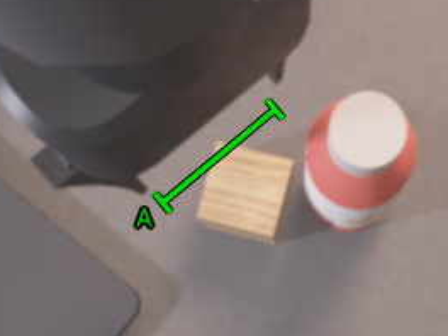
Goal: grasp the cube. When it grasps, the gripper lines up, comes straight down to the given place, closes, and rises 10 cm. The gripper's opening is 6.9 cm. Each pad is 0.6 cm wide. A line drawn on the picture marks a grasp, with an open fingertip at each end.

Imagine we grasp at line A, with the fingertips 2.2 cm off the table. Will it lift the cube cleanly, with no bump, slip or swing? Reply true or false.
false
